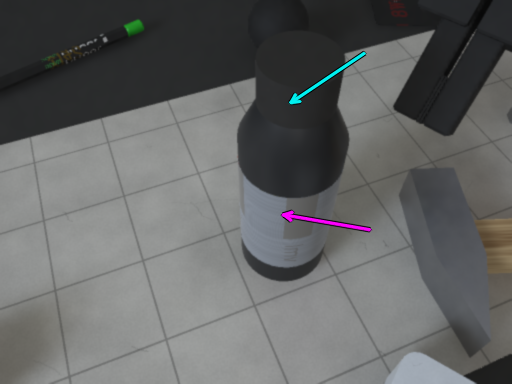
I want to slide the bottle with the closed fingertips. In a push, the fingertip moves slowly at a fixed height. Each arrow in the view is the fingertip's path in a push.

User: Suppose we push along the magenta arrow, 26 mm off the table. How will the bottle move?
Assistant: It slides along, and stays upright.
